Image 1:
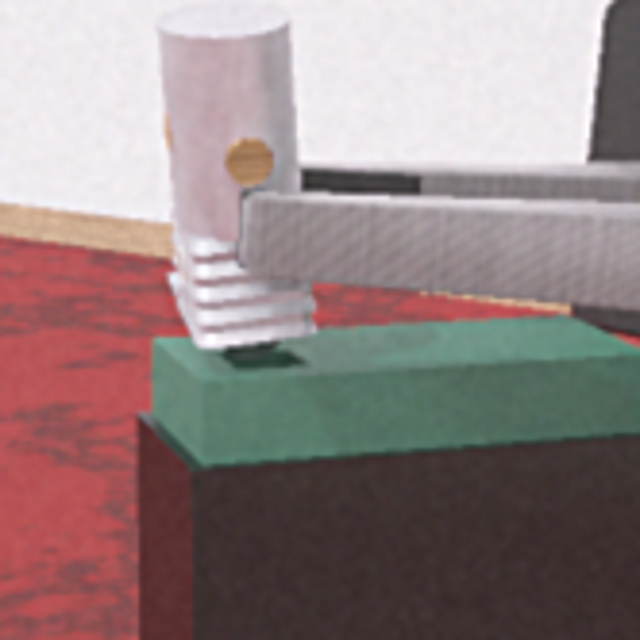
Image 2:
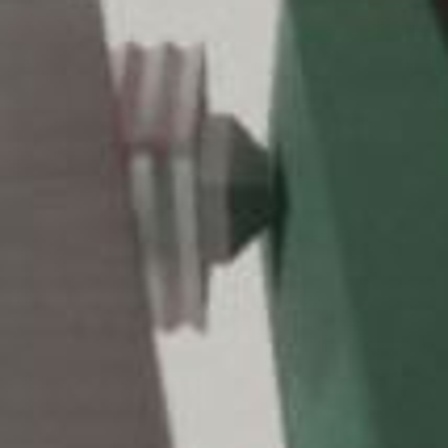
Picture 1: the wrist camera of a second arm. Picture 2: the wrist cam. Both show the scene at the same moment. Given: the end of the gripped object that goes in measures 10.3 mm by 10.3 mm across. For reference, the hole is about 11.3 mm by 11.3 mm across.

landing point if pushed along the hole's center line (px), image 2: (276, 189)
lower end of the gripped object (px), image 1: (248, 353)
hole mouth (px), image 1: (264, 359)
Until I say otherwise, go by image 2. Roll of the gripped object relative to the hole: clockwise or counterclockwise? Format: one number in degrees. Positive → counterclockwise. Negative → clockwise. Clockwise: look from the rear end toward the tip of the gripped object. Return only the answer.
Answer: -7
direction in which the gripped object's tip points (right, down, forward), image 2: [0.98, 0.00, -0.20]
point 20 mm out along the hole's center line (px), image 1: (265, 229)
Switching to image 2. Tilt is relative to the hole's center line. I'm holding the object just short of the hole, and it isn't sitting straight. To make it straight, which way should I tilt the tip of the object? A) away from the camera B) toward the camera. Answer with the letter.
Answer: A
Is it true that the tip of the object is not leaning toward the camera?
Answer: No
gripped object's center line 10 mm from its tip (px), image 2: (164, 188)
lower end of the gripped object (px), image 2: (269, 189)
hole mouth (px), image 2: (277, 216)
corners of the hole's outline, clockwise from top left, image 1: (218, 353), (288, 349), (310, 365), (239, 369)
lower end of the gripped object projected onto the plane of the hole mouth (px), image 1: (248, 357)
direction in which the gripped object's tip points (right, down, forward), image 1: [0.08, 0.90, 0.43]
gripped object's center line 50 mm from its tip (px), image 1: (223, 25)
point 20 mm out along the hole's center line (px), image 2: (65, 211)
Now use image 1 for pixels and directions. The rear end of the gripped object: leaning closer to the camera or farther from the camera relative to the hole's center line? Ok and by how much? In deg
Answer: closer, 7 degrees
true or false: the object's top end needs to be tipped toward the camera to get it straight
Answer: false
